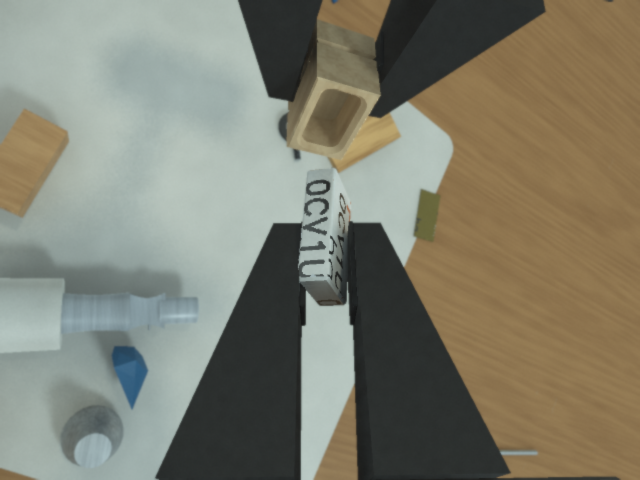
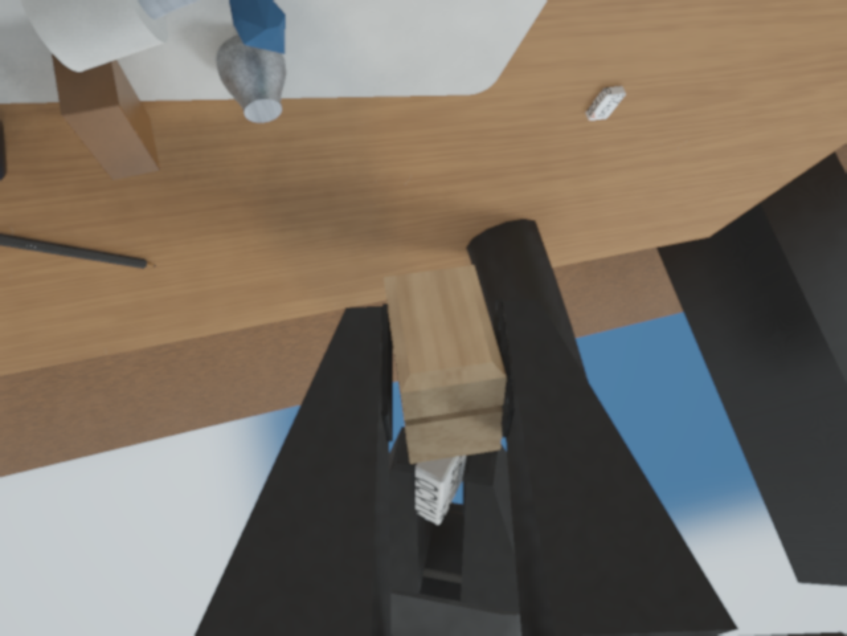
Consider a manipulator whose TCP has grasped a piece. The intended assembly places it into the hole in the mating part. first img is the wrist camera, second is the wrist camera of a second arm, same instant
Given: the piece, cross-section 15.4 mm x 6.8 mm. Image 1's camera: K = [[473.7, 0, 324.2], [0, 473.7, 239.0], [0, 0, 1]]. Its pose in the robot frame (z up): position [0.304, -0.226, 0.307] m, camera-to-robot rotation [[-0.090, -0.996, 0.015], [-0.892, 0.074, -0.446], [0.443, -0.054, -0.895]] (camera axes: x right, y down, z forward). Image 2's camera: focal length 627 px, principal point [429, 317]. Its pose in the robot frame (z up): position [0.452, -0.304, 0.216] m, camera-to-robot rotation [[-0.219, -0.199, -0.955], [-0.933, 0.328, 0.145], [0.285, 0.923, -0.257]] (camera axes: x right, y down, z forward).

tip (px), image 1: [330, 186]
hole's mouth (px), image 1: [330, 123]
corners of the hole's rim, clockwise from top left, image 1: [324, 90], [364, 101], [335, 152], [299, 143]
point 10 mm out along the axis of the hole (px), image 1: [331, 153]
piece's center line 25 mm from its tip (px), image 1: [323, 285]
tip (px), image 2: [445, 445]
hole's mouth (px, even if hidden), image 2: [443, 399]
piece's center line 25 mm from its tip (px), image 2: [441, 489]
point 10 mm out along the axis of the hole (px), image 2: [445, 427]
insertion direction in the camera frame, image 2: [-0.04, -0.66, -0.75]
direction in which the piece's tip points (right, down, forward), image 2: [0.02, -0.60, -0.80]
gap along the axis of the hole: 19.2 mm
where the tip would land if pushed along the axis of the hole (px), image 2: [442, 394]
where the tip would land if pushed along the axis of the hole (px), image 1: [328, 127]
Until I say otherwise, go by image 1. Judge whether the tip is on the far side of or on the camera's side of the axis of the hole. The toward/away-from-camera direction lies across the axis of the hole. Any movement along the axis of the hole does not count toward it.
far side
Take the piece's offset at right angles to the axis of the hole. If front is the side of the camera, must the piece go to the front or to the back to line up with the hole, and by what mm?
To the front, 1.3 mm.
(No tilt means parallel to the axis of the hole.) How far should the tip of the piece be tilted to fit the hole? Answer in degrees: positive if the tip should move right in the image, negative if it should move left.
-4°
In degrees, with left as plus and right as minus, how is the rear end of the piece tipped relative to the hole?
+4°
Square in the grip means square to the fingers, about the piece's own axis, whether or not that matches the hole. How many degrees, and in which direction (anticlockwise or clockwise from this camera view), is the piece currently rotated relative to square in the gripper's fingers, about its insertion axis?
17°, anticlockwise
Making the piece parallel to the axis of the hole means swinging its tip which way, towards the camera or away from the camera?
away
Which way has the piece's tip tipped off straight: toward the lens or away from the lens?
Toward the lens, by 4°.
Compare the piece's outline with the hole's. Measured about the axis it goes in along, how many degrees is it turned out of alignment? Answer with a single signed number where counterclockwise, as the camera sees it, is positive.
+36 degrees
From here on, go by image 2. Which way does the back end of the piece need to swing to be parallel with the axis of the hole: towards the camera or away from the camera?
towards
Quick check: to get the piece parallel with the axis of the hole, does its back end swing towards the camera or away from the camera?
towards
